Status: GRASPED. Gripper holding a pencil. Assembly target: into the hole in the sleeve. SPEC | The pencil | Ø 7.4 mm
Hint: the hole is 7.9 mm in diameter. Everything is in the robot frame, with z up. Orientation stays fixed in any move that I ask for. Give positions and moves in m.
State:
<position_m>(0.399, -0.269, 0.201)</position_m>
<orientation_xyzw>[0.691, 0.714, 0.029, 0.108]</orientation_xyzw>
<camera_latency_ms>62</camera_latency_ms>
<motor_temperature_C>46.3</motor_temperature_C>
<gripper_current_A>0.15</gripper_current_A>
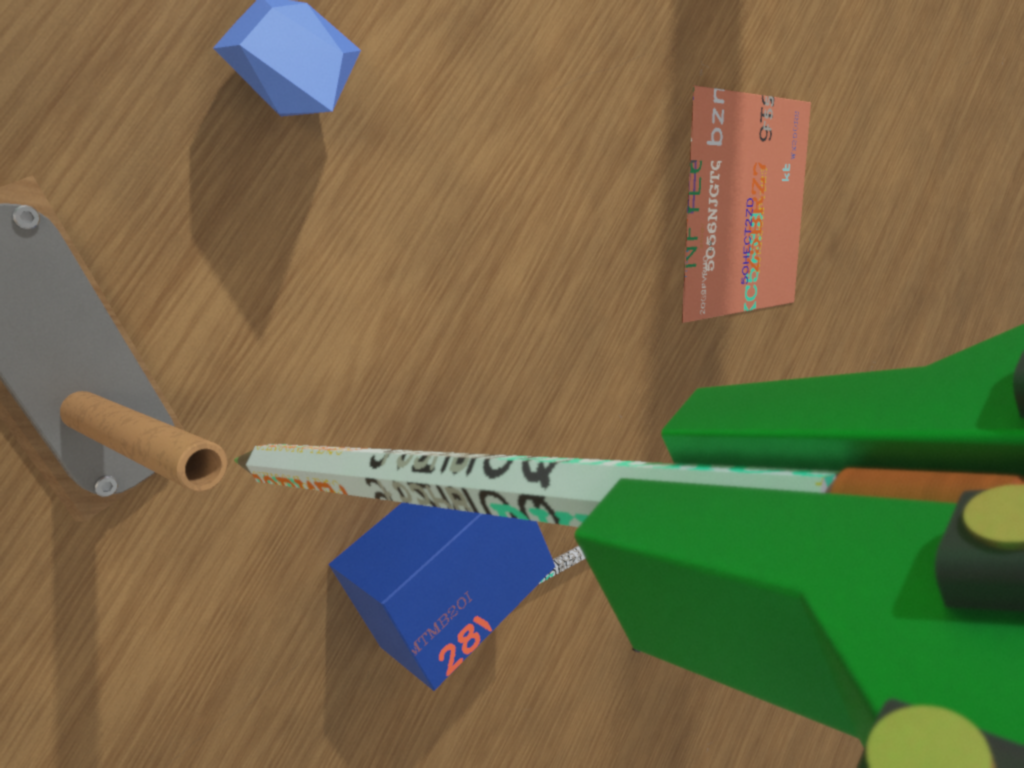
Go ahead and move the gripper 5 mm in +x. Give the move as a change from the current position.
(0.005, 0.000, 0.000)
